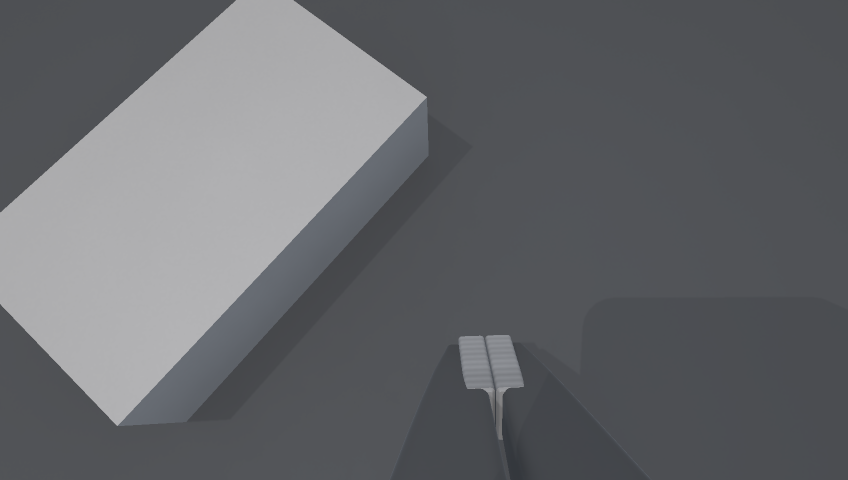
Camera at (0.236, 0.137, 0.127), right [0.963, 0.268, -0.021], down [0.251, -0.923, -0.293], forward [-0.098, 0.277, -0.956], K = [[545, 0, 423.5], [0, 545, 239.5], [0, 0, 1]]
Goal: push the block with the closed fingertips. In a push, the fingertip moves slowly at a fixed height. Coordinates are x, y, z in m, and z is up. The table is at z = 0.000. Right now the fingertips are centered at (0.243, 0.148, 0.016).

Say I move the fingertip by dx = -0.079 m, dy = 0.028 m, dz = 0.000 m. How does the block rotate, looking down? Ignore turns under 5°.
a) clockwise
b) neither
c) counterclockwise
c

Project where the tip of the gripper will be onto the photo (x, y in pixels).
(179, 142)

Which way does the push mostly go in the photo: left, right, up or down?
left
